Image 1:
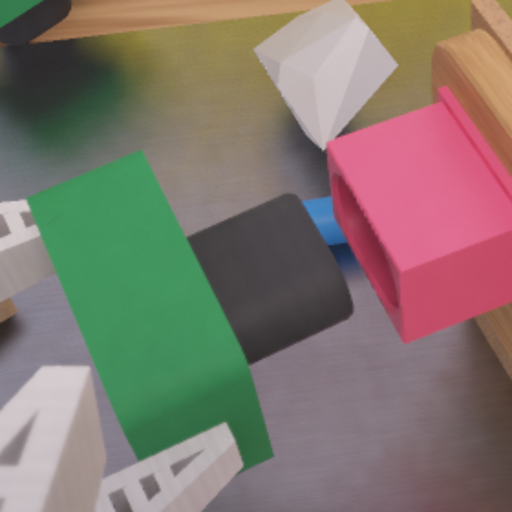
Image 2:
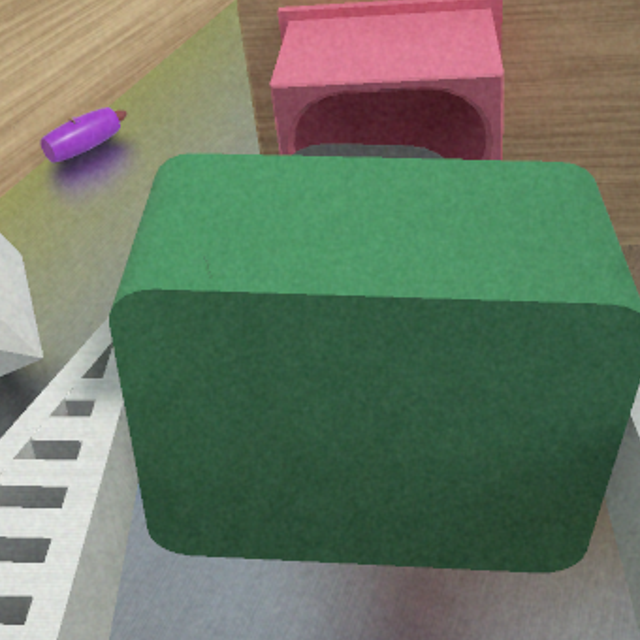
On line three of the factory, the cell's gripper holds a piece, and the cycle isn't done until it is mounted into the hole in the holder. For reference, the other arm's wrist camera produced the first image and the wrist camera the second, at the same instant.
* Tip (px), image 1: [322, 252]
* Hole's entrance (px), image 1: [363, 242]
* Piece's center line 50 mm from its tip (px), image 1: [97, 355]
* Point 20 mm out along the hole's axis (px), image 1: [273, 276]
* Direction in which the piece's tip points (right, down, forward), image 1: [0.89, -0.39, 0.22]
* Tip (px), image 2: [366, 188]
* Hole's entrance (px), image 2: [388, 145]
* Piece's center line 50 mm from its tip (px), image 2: [369, 445]
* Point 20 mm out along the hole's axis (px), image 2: [385, 214]
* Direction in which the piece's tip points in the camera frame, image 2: [0.06, -0.57, 0.82]
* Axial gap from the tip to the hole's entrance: 8.0 mm
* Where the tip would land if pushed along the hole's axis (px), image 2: [368, 162]
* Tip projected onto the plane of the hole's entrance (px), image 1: [357, 239]
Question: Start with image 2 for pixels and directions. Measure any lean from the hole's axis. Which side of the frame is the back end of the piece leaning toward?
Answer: Right
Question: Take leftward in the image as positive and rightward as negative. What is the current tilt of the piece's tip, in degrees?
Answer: 3°
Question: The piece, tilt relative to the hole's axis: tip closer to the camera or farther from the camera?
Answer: Closer
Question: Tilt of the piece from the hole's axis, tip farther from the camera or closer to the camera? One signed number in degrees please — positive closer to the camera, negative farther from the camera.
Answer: 3
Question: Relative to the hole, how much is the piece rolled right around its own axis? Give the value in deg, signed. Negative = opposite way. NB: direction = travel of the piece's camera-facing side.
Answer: 6
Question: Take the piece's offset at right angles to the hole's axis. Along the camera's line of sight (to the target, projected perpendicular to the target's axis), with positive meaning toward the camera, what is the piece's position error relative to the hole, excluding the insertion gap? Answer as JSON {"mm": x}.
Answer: {"mm": -3.6}
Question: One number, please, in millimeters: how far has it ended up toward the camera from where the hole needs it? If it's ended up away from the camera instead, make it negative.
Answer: -3.6 mm
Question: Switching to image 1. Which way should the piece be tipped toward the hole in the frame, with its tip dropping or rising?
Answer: dropping
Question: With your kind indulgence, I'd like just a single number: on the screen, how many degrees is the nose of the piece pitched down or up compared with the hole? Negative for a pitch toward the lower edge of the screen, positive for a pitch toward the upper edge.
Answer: +4°
